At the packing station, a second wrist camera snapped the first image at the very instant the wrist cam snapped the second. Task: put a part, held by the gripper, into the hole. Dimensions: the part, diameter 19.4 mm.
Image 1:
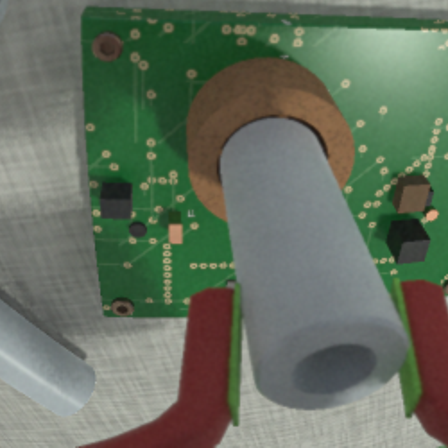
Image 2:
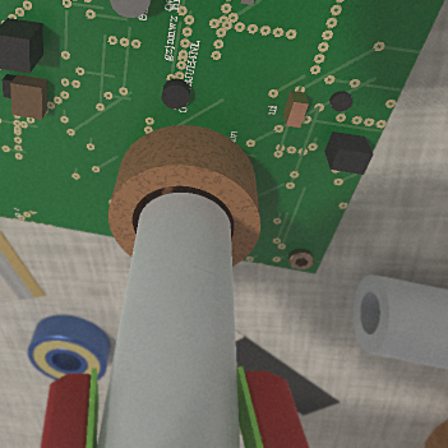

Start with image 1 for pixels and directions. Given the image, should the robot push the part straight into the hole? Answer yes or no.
Yes. It's lined up and straight, so slide it straight in.
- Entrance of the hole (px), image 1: x=273, y=164
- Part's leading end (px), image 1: x=271, y=163
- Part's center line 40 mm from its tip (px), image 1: x=319, y=321
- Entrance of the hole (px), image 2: x=182, y=225
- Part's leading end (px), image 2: x=184, y=227
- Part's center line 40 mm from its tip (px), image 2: x=169, y=428
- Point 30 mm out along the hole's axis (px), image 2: x=172, y=358
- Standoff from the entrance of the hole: 0.2 mm
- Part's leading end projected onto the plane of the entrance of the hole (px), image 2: x=184, y=227
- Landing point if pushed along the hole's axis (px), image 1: x=271, y=162
